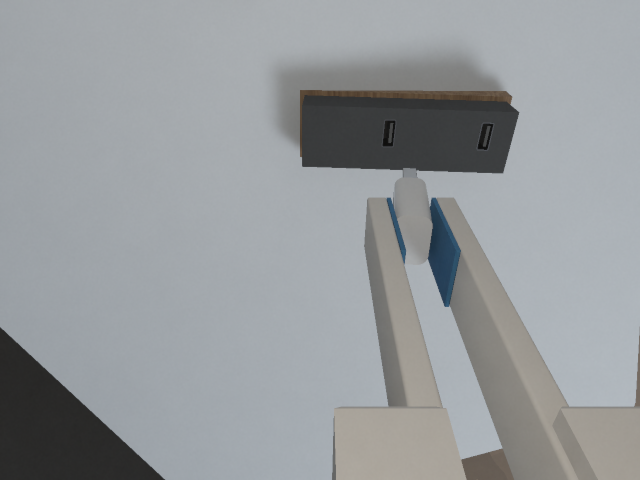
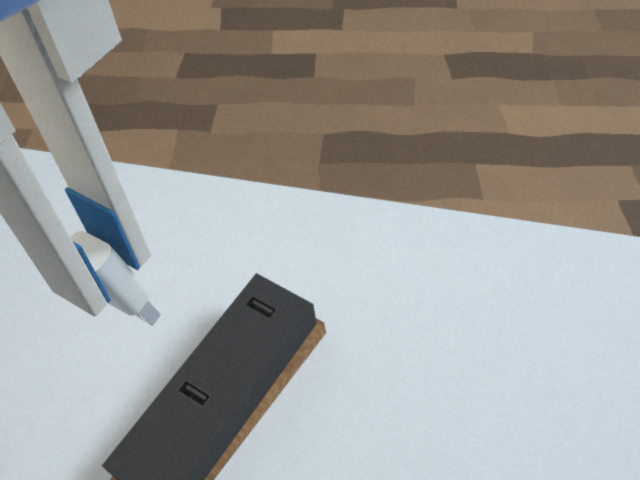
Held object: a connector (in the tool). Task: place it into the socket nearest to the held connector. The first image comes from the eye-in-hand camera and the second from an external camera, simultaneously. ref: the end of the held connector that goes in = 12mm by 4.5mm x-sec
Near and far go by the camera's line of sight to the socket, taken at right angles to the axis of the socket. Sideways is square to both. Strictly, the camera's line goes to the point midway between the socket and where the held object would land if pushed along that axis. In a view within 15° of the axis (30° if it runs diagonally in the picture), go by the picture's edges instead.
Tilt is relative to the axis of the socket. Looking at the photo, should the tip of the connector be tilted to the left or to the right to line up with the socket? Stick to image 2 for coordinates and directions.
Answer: To the left.

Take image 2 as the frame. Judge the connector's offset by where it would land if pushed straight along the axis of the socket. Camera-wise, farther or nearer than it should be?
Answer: Farther

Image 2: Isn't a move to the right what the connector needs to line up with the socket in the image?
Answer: Yes

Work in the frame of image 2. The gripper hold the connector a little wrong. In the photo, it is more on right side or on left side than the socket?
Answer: Left side

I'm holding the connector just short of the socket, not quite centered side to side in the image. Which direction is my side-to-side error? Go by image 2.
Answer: Leftward.
